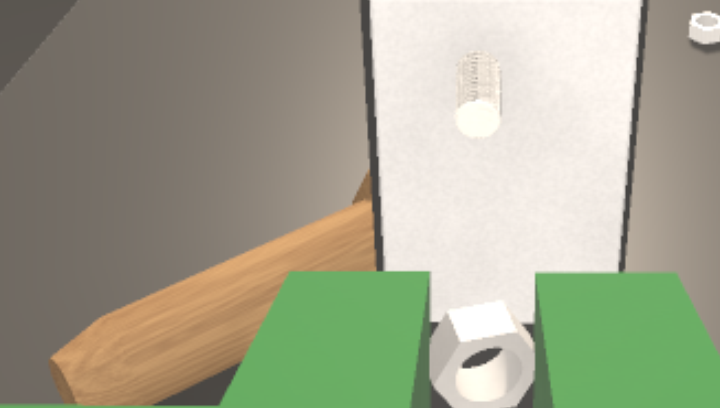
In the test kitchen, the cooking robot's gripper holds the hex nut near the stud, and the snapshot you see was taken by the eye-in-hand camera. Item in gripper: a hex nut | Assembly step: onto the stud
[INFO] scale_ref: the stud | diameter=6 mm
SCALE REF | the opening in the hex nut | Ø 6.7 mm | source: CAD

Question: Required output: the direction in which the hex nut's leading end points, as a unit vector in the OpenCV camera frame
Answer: [-0.26, -0.55, 0.79]
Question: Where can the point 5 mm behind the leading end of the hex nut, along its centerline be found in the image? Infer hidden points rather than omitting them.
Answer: (488, 374)
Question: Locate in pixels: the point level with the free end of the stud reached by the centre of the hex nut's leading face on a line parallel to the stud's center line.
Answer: (476, 88)
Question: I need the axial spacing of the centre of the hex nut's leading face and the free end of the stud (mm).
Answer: 45 mm
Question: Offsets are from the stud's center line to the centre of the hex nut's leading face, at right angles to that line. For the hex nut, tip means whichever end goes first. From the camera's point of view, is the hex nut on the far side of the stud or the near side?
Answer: The near side
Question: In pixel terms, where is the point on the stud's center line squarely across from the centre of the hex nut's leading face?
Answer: (475, 377)
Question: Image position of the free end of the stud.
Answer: (478, 120)
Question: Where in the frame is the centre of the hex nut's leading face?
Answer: (474, 341)
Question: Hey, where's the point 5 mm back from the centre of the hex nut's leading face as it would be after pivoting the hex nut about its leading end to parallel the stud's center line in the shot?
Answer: (474, 378)
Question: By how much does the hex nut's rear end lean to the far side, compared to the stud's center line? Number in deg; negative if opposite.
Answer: -3.6
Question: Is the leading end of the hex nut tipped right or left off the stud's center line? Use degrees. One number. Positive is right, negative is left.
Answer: -16.3
